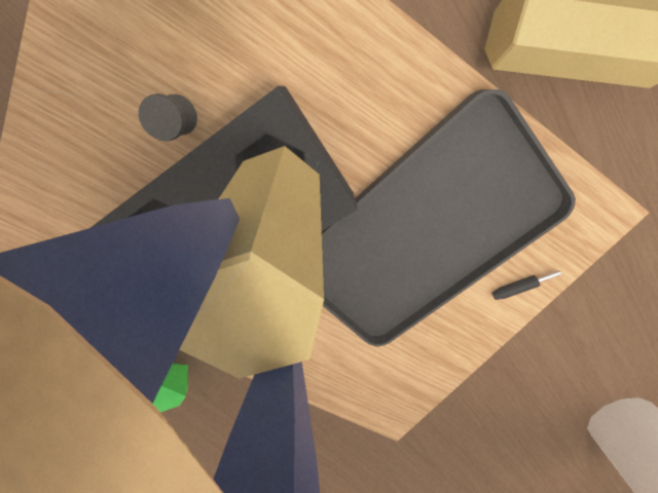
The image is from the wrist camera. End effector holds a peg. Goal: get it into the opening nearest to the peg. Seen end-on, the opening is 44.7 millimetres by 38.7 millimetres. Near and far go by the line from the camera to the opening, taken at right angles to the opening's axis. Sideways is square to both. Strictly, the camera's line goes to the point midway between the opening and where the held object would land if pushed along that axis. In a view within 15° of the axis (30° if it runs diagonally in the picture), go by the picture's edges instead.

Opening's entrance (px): (271, 174)
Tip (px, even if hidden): (279, 187)
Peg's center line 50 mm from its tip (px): (266, 237)
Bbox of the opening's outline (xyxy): [235, 136, 306, 209]
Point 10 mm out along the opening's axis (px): (268, 179)
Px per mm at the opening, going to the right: 1.8
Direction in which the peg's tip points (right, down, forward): [-0.04, -0.50, 0.86]
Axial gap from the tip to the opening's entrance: 32 mm
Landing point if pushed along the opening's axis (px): (286, 172)
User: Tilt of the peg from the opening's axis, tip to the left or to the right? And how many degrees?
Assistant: Left, 4°
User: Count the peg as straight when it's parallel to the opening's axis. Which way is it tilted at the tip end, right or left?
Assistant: left
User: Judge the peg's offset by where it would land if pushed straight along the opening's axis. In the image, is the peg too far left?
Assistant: No
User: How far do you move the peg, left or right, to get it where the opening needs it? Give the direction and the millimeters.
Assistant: 7 mm left
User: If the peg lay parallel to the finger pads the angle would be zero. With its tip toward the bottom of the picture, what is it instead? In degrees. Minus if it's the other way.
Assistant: -6
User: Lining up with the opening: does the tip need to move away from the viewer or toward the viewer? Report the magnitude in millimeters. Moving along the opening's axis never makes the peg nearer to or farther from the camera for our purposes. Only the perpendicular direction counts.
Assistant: Away, 6 mm
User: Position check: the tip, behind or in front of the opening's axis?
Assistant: In front
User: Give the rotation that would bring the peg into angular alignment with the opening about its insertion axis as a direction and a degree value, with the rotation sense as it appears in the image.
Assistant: anticlockwise 14 deg
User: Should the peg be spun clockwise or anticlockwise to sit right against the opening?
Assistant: anticlockwise
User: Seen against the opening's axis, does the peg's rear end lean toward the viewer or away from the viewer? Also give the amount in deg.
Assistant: Away, 3°
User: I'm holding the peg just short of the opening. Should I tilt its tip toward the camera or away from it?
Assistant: Away from the camera.
